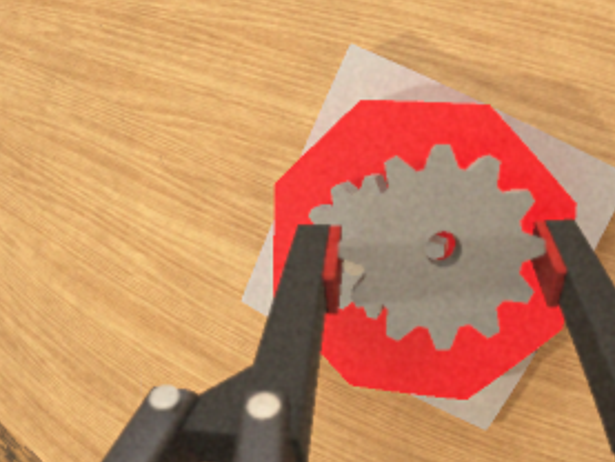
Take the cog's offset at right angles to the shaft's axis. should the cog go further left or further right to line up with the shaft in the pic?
further left
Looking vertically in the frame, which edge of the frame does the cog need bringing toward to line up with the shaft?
The bottom edge
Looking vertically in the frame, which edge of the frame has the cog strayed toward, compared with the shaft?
The top edge
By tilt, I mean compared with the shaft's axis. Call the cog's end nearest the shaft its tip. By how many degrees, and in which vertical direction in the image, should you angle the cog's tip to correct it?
6° up
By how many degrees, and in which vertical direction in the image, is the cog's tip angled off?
6° down
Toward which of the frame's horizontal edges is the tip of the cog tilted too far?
Toward the bottom edge
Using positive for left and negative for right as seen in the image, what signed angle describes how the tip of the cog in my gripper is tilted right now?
12°
